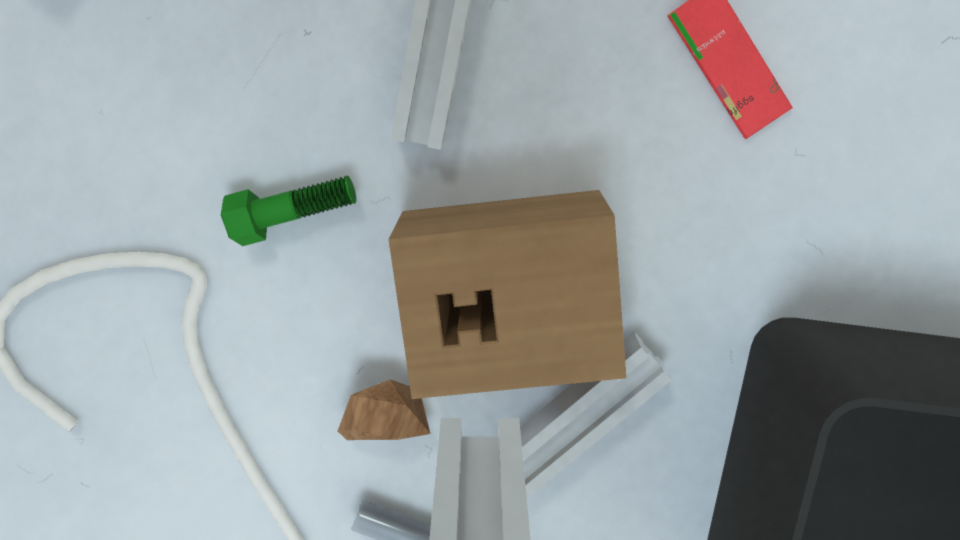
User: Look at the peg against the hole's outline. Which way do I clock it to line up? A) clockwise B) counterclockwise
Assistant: B

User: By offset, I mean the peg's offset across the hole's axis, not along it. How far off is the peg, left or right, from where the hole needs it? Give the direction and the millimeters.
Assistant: 5.5 mm right

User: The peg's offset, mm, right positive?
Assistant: 5.5 mm

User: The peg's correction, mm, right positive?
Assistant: -5.5 mm

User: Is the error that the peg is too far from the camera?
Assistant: No
